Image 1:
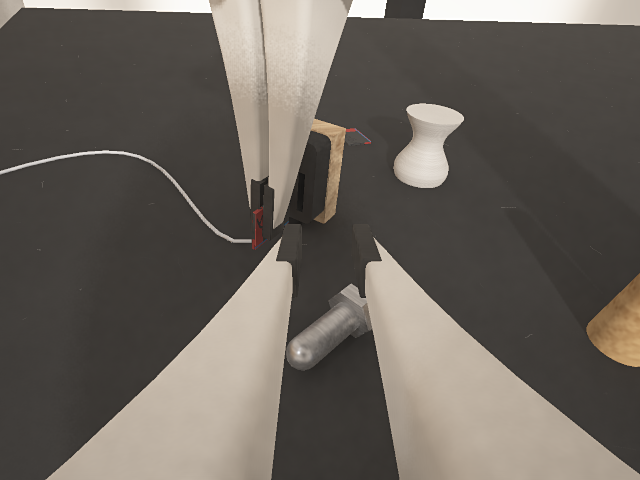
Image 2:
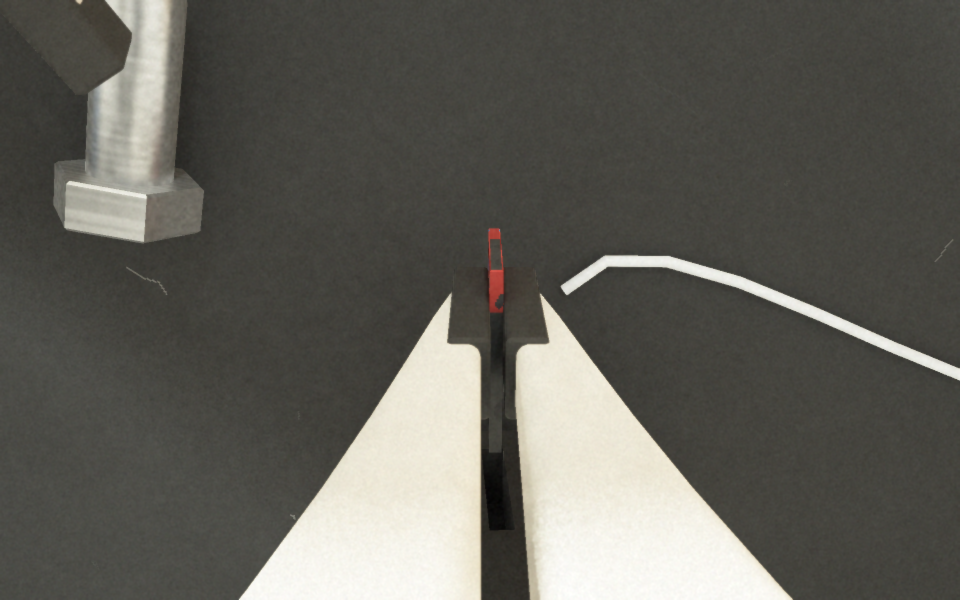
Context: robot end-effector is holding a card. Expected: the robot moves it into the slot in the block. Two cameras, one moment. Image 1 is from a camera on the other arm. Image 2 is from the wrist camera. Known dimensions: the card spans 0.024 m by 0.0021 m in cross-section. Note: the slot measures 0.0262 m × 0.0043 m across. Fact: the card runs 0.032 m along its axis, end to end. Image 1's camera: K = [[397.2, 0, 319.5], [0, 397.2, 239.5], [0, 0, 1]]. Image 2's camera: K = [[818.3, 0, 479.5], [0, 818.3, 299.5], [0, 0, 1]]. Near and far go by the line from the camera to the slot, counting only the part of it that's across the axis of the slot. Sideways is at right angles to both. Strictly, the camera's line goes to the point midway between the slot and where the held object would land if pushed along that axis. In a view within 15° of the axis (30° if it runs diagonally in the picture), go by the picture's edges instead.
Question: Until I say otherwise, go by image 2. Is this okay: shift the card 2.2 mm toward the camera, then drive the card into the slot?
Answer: No. Twist the card 3° counterclockwise, as seen from its back end. Then make that move, and slide it straight in.
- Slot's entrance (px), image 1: (300, 192)
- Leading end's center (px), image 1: (288, 205)
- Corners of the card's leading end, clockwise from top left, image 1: (289, 187), (292, 188), (288, 222), (285, 221)
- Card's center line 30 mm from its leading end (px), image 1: (256, 230)
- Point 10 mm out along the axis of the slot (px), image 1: (291, 199)
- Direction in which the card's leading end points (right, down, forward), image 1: [0.51, -0.49, 0.70]
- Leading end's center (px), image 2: (494, 418)
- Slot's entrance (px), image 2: (496, 486)
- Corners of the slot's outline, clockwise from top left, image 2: (481, 449), (502, 448), (515, 529), (489, 530)
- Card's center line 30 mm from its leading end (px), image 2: (495, 259)
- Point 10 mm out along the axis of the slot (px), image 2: (497, 438)
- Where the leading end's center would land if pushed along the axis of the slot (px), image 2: (493, 479)
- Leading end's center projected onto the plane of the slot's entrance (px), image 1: (301, 196)

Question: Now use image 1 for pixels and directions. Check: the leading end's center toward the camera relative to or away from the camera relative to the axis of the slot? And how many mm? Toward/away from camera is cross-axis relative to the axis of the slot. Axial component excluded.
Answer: Away, 1.5 mm

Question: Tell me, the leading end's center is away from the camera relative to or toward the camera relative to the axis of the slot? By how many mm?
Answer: Away, 1.5 mm

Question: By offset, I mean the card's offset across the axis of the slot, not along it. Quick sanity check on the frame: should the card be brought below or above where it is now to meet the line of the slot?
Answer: Above

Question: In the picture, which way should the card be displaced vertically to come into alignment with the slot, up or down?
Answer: Up
